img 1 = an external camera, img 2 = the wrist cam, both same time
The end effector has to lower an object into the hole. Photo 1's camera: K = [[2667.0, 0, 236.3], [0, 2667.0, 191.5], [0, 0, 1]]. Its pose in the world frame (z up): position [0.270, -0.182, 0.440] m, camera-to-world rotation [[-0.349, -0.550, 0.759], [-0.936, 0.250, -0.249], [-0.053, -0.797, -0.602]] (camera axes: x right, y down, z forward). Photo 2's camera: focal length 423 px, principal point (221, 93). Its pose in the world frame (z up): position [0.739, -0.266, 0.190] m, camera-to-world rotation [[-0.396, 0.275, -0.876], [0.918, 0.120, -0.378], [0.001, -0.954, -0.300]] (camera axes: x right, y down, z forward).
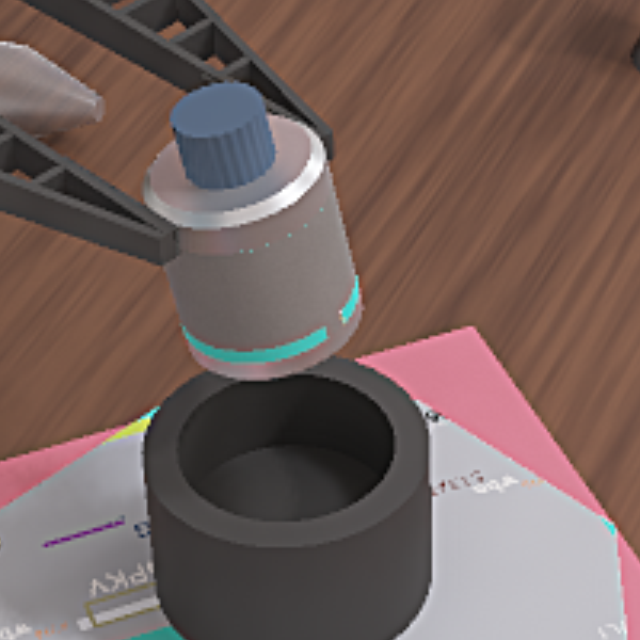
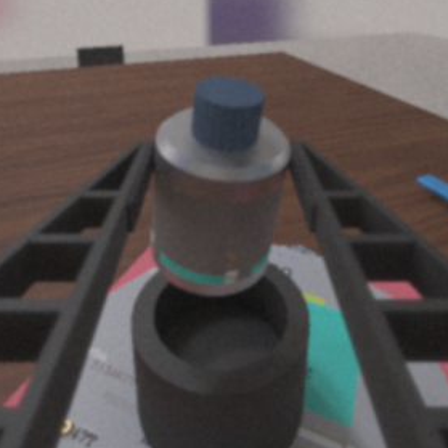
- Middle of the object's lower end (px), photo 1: (276, 328)
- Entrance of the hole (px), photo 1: (285, 445)
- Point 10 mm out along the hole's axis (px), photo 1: (283, 407)
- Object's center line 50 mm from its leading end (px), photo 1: (218, 118)
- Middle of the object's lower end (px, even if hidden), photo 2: (209, 249)
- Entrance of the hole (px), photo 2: (220, 308)
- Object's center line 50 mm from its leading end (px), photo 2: (229, 98)
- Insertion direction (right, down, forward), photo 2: [0.00, 0.95, 0.30]
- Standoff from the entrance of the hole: 26 mm
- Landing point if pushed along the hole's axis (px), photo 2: (210, 319)
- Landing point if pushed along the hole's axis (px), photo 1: (282, 427)
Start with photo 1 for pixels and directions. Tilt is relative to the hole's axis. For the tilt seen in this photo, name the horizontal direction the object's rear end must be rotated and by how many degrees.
Right, 10°
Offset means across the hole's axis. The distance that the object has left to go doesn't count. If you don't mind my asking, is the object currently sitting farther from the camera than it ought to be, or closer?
farther
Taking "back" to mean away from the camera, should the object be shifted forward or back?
forward
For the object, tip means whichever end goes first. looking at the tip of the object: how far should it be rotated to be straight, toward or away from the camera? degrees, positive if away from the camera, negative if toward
+2°
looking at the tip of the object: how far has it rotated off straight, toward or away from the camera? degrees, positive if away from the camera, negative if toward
-2°
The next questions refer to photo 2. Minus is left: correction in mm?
3 mm
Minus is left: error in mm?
-3 mm
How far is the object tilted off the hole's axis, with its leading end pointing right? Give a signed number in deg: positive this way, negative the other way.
-6
